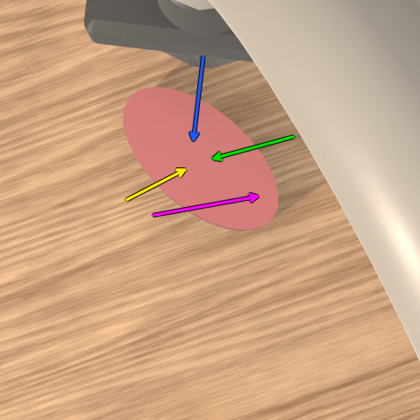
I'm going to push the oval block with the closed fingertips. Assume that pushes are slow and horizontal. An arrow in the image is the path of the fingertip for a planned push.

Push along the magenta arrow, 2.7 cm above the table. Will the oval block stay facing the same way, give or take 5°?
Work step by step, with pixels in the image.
The push goes from (153, 215) to (257, 196).
In the image, it goes mostly right.
The center of mass is at (200, 161).
The push's line passes below the center of mass.
Pushing right, below the center of mass, turns it counterclockwise.
Answer: No.
